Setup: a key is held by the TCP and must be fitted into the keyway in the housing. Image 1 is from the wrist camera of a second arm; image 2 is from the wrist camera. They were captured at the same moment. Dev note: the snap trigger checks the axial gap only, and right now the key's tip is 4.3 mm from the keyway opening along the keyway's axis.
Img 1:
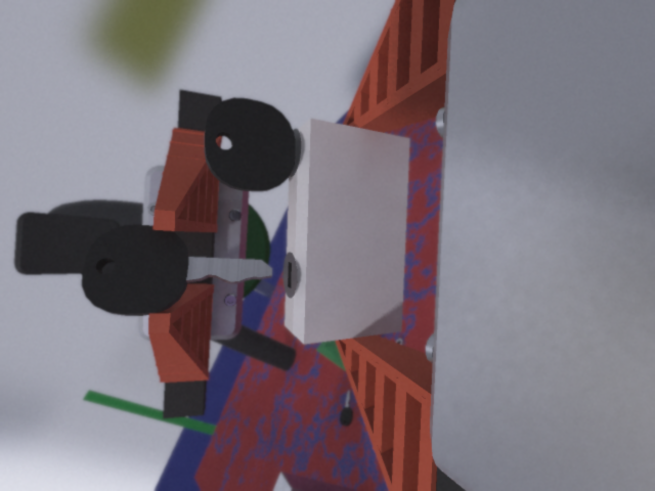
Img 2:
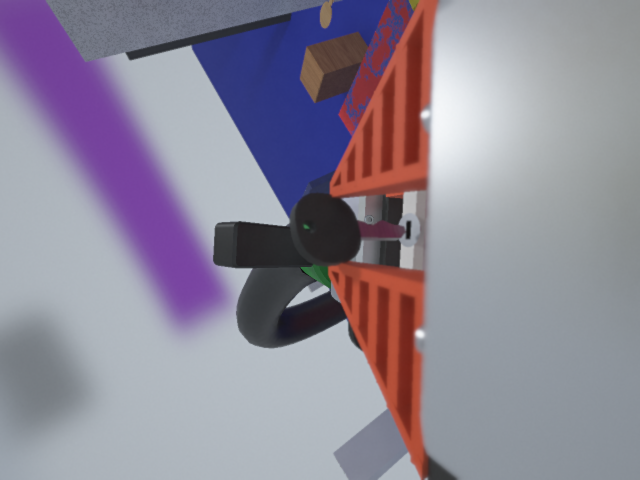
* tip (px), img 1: (271, 273)
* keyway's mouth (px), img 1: (289, 274)
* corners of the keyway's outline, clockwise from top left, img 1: (288, 261), (291, 262), (291, 288), (287, 286)
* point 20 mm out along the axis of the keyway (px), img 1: (210, 277)
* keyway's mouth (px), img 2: (408, 230)
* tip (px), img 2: (402, 230)
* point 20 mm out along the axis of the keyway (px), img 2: (360, 227)
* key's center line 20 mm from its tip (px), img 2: (357, 229)
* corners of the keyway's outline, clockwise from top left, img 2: (406, 220), (411, 220), (410, 239), (405, 239)
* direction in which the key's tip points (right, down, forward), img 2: [0.85, 0.00, 0.52]
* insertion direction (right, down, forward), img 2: [0.93, 0.04, 0.37]
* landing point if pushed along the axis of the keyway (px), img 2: (412, 230)
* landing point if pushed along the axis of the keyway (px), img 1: (287, 272)

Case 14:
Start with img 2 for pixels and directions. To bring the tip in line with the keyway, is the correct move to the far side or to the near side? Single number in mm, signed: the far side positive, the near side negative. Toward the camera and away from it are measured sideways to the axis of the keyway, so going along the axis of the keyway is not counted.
2.3

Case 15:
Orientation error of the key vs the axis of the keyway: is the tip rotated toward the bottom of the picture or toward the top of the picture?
up

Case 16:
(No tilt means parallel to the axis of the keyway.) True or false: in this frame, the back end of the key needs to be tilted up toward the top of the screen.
True

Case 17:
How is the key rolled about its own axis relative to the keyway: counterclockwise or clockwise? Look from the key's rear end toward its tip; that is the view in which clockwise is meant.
counterclockwise

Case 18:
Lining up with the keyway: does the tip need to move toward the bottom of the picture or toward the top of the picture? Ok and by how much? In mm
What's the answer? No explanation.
0.2 mm up

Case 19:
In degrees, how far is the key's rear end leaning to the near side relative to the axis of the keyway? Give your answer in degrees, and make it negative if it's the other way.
9.5

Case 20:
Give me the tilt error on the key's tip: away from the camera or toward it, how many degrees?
Away from the camera, 9.5°

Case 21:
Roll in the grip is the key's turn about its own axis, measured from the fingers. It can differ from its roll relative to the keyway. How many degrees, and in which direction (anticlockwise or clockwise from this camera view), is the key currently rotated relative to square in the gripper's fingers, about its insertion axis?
22.5°, anticlockwise

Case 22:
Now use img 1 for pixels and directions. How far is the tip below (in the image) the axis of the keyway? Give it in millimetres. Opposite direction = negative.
-0.6

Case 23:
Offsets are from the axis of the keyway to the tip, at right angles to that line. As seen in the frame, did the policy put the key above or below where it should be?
Above
